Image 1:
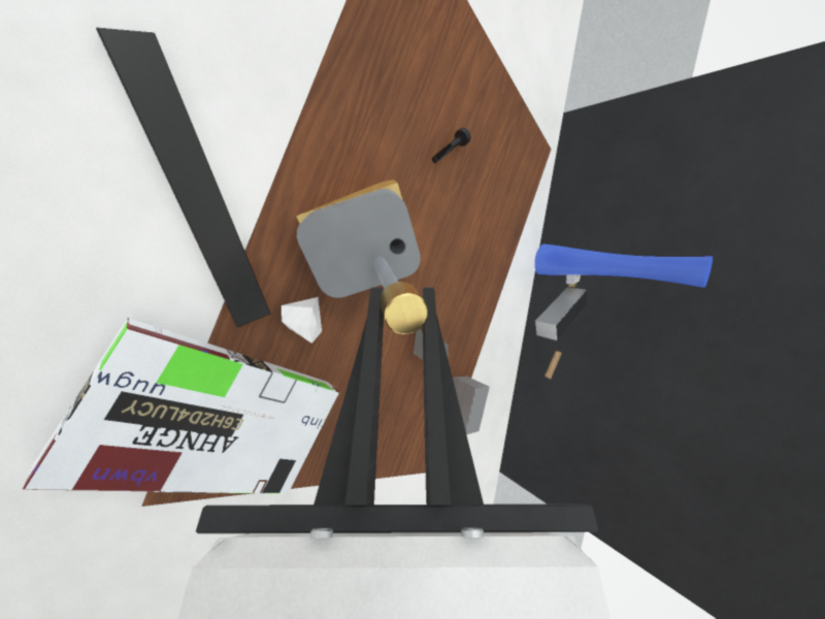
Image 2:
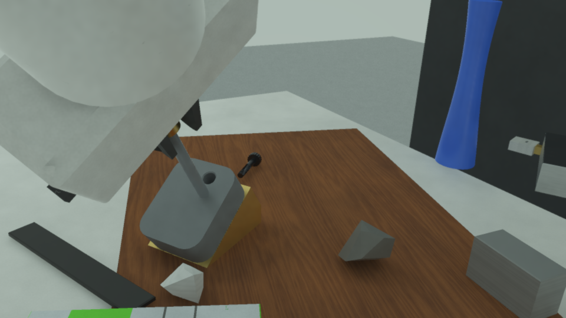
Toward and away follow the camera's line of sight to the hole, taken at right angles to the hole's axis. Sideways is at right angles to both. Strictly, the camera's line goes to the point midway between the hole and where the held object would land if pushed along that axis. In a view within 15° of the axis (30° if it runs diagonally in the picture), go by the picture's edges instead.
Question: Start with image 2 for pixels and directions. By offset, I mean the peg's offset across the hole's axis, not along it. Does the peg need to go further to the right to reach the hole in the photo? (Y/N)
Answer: Y
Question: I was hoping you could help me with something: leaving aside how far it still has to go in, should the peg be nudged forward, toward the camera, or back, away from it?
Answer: back
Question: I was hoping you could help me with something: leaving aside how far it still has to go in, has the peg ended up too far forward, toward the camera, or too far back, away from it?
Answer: forward
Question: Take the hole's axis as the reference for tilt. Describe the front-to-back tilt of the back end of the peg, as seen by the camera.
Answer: Leaning away from the camera
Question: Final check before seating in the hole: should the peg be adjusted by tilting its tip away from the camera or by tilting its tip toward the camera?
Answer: It should be adjusted by tilting its tip 4° away from the camera.
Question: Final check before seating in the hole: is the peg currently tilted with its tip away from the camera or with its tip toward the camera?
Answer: It is tilted with its tip 4° toward the camera.
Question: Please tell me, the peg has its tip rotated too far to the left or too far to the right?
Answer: Too far to the left.
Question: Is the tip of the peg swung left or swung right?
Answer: It's swung left.
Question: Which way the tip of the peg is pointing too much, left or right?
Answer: It points too much to the left.
